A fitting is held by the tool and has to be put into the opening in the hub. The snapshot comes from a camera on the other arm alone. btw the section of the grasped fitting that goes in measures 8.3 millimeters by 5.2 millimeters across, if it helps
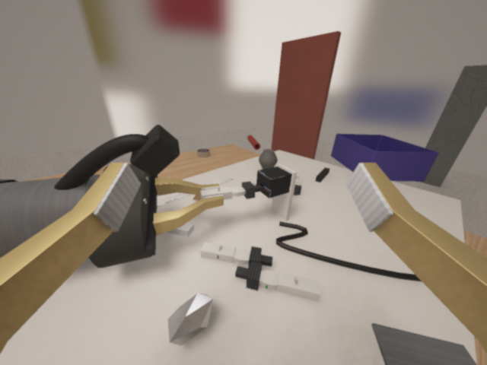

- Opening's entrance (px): [261, 186]
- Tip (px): [261, 188]
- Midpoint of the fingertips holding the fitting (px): [221, 194]
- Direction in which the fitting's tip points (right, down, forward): [0.94, -0.12, 0.31]
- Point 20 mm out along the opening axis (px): [248, 189]
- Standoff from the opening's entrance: 0.1 cm
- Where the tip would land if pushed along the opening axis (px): [262, 187]
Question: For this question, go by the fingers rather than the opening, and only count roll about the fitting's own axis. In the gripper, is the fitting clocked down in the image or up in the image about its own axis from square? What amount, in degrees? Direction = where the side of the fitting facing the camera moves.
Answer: Hard to tell from this view: probably between 58 deg up and 8 deg down. A closer look or another angle would help.
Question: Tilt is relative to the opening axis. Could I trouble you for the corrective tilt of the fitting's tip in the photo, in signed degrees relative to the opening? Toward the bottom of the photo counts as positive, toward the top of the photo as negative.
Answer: -5°
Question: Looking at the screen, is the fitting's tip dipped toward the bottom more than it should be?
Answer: Yes
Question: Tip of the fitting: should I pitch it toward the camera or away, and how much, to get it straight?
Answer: Away, 9°
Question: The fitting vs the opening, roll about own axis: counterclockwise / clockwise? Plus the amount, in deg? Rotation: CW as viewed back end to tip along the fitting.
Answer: Can't tell exactly from this view: probably between 38 deg clockwise and 28 deg counterclockwise. I'd look again from closer, or from another side.
